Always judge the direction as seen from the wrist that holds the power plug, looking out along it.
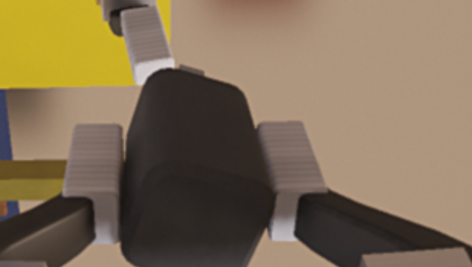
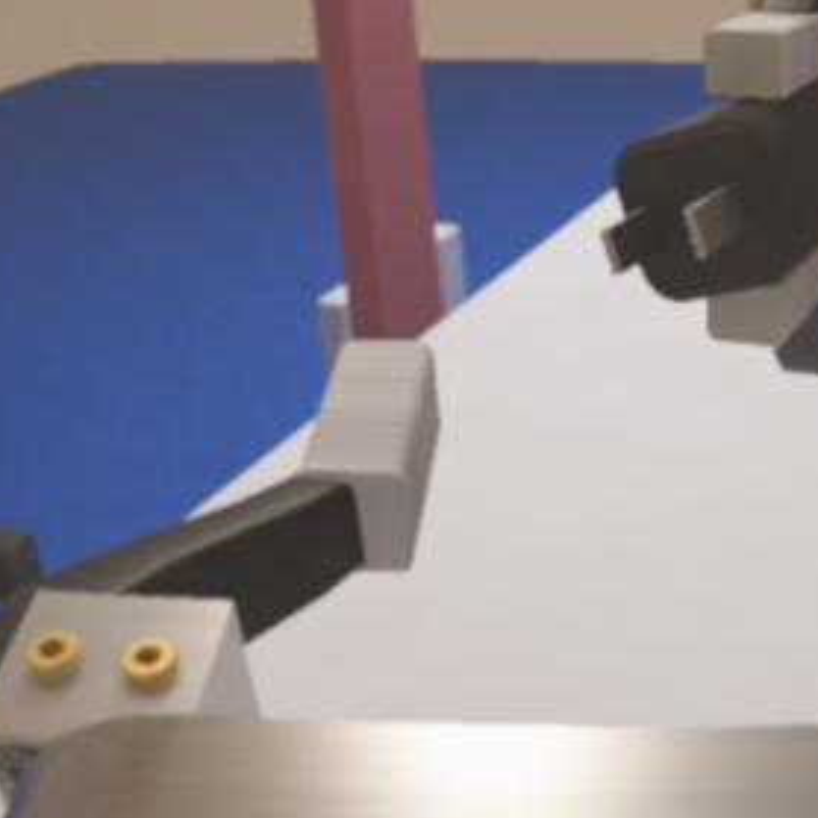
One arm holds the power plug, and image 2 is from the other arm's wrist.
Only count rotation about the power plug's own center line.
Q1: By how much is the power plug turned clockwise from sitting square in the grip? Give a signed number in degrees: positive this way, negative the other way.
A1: +18
